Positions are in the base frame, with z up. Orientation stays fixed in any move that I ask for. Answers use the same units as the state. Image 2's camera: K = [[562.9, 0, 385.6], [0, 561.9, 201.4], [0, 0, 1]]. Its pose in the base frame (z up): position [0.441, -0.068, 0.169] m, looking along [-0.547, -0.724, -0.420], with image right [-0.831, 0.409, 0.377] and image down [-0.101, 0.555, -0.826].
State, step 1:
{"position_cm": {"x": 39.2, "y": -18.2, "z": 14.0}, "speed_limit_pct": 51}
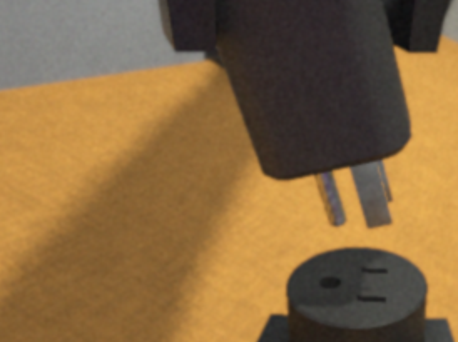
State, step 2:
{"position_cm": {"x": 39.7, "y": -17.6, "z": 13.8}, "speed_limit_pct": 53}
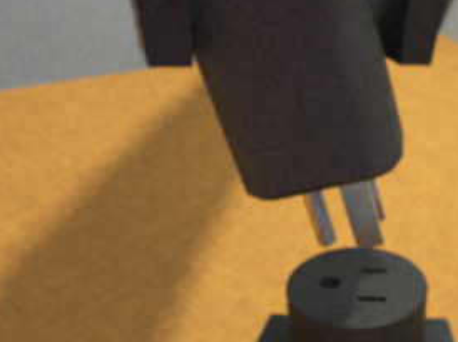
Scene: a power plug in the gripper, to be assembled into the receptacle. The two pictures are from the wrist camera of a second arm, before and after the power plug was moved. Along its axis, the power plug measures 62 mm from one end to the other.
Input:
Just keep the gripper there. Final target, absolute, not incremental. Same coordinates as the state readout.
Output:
{"x": 39.7, "y": -17.6, "z": 13.8}
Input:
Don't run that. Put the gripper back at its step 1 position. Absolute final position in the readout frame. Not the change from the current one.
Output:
{"x": 39.2, "y": -18.2, "z": 14.0}
